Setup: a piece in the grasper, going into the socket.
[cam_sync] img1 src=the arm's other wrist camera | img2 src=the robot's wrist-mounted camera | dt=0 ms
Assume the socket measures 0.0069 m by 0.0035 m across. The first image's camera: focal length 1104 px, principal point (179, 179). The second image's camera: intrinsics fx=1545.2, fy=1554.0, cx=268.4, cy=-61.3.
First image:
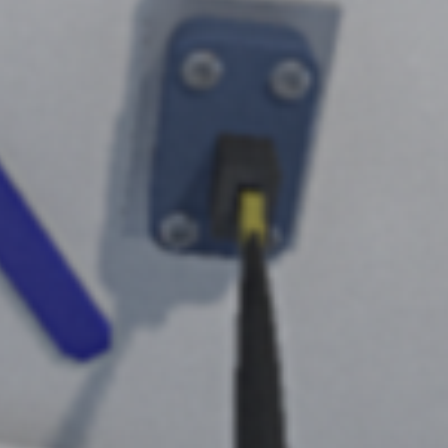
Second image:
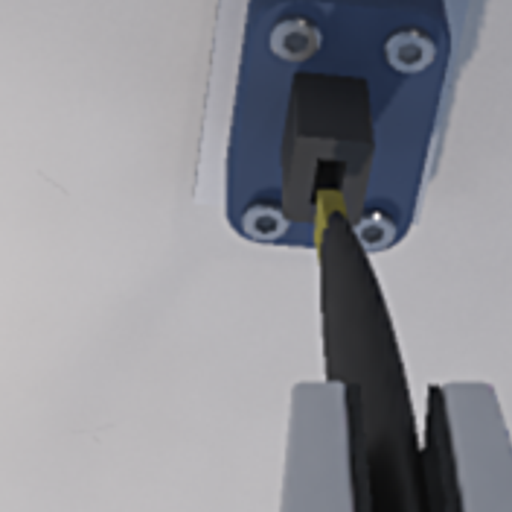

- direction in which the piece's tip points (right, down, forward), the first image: [0.02, -0.68, 0.73]
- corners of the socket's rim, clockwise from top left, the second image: (317, 158), (347, 161), (338, 206), (309, 203)
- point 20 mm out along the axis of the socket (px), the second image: (336, 300)

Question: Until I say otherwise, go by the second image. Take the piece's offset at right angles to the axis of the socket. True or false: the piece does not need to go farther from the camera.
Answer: True

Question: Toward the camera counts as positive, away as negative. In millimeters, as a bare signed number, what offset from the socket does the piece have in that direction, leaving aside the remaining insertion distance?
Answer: -2
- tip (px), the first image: (249, 207)

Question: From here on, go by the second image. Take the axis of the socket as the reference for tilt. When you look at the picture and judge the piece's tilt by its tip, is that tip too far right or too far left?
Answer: The tip is too far left.

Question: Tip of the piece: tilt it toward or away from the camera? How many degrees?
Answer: Toward, 17.4°

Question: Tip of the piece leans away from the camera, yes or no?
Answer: Yes
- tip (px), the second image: (327, 213)
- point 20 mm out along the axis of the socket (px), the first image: (257, 269)
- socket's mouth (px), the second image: (328, 182)
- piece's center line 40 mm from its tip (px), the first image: (259, 428)
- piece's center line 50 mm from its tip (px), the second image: (375, 439)
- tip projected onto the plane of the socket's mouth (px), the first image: (248, 196)
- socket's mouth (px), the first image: (246, 205)
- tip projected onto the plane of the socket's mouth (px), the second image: (326, 192)
